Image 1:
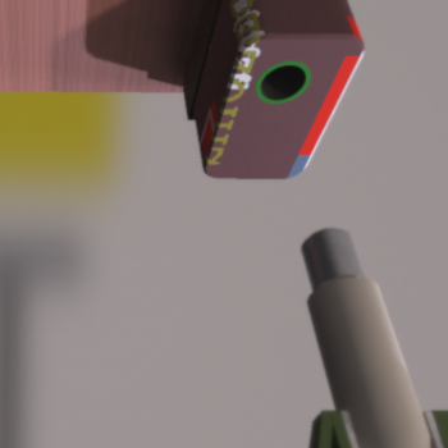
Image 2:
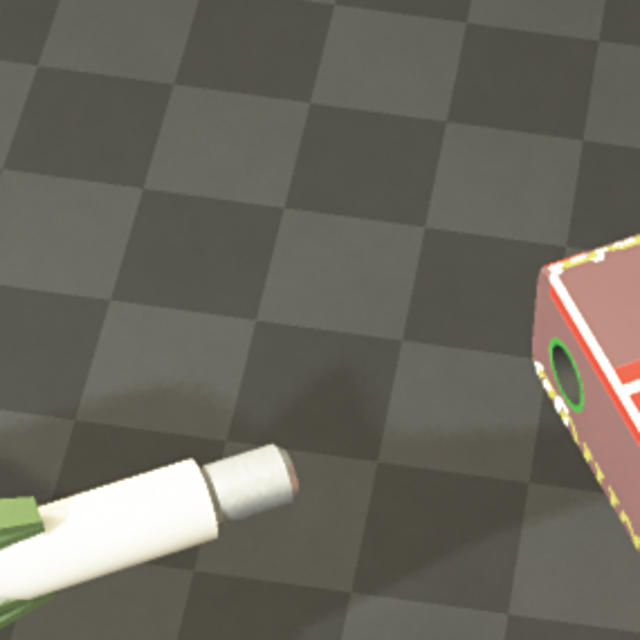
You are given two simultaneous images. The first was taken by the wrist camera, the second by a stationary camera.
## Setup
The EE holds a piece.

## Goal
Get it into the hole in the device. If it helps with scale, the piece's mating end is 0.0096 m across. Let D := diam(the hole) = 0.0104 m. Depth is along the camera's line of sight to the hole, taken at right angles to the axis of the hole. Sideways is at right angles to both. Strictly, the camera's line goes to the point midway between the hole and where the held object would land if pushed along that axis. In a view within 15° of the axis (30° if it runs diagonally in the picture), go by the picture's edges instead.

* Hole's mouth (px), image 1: [283, 83]
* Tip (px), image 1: [324, 238]
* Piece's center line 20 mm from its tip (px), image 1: [350, 323]
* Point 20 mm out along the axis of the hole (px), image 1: [299, 143]
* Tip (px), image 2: [290, 470]
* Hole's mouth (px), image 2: [566, 375]
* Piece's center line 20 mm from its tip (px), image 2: [165, 511]
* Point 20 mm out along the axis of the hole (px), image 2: [452, 415]
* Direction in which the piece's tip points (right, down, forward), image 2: [0.91, -0.30, 0.29]
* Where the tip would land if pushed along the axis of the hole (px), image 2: [564, 373]
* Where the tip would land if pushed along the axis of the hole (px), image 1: [281, 80]
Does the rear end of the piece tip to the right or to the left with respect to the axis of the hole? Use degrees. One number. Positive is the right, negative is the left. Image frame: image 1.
1.4
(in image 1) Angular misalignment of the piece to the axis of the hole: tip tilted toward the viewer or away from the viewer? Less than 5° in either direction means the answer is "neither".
neither
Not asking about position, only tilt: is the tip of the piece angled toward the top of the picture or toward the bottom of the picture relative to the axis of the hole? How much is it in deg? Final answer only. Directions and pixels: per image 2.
1.8° down
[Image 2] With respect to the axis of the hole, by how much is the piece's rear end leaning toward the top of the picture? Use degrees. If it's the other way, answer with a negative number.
1.8
